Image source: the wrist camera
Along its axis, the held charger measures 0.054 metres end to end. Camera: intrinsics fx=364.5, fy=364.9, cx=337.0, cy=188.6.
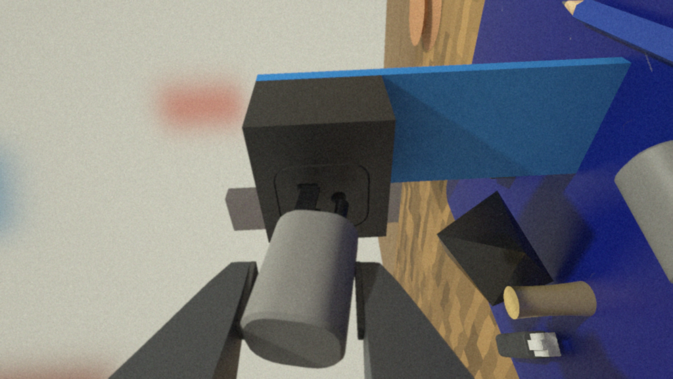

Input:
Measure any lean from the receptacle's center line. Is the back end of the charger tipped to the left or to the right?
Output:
left
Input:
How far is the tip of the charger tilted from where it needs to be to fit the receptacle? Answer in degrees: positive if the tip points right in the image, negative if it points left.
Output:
+10.0°
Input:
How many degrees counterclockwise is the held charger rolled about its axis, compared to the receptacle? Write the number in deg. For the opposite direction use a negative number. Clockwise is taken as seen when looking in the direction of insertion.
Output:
-1.9
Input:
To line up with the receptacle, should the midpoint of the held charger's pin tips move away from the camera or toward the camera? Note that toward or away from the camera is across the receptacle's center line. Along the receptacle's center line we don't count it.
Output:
Away
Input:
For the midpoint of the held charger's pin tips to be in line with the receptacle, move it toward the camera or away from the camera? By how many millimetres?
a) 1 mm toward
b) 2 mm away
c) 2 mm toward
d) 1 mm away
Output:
b
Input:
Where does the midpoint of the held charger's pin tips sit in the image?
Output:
(326, 201)
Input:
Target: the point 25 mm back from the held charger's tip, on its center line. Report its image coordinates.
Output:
(313, 255)
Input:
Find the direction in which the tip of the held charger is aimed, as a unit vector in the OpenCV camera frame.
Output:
[0.13, -0.63, 0.77]
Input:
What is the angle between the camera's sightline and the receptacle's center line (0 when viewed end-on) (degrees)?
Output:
42.1°
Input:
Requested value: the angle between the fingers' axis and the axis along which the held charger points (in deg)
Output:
7.7°
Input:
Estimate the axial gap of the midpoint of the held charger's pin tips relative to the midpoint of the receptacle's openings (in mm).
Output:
4 mm
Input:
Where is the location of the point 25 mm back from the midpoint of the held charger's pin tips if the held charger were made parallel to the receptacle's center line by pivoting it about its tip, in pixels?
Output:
(327, 257)
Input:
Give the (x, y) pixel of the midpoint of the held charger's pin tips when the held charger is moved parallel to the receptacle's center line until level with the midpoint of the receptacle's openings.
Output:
(326, 194)
